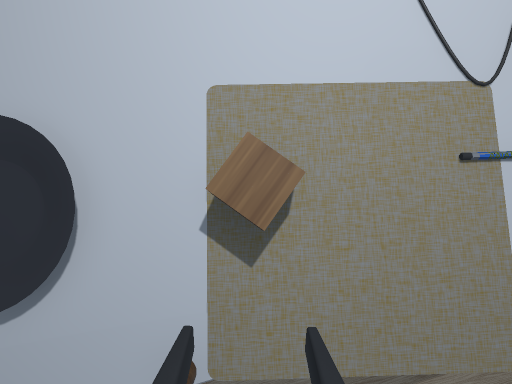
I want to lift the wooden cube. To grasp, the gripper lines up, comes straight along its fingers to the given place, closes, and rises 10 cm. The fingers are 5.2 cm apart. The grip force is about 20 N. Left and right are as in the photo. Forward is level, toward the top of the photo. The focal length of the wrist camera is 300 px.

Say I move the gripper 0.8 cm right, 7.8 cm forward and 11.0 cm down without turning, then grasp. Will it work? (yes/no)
no
